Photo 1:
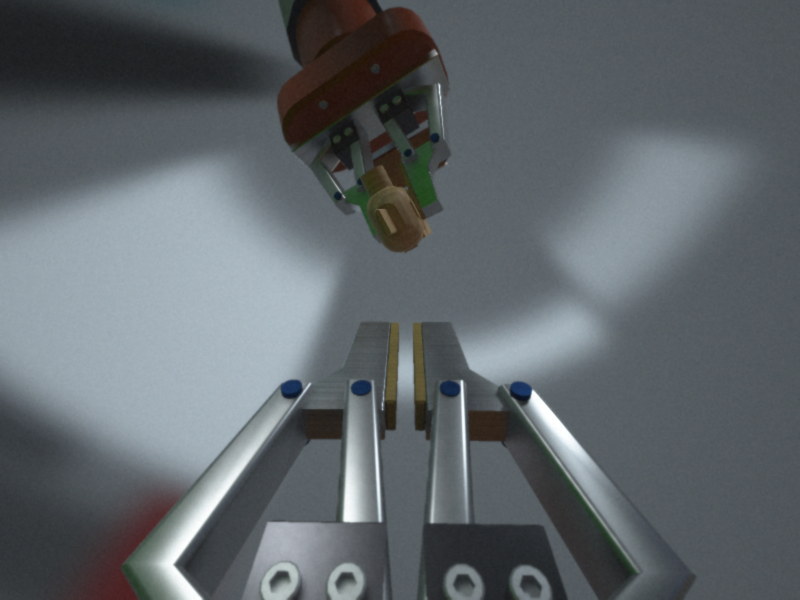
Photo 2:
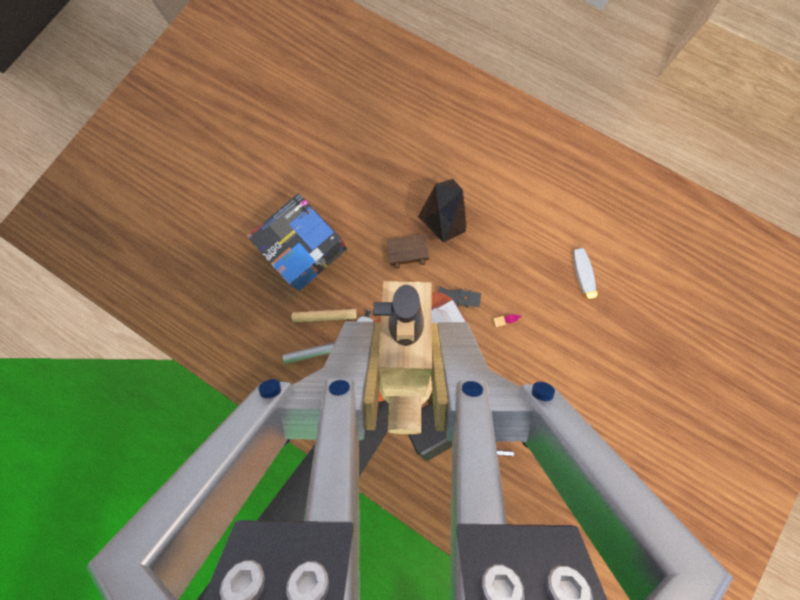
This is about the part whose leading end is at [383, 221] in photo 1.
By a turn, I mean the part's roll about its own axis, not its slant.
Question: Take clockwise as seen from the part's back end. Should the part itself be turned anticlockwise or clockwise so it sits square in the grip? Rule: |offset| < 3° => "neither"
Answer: neither
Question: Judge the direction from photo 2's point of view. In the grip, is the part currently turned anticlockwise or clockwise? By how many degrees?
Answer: 1° clockwise
